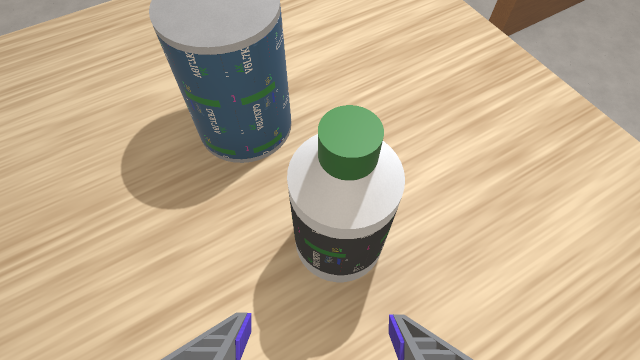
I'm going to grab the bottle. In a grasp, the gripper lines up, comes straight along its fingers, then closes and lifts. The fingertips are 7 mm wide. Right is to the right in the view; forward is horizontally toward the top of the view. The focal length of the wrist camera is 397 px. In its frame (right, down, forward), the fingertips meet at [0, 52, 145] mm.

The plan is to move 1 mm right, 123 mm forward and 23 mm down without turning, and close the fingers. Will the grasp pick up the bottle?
No.

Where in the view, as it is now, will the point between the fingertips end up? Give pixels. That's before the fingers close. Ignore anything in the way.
[320, 107]

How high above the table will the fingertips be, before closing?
79 mm
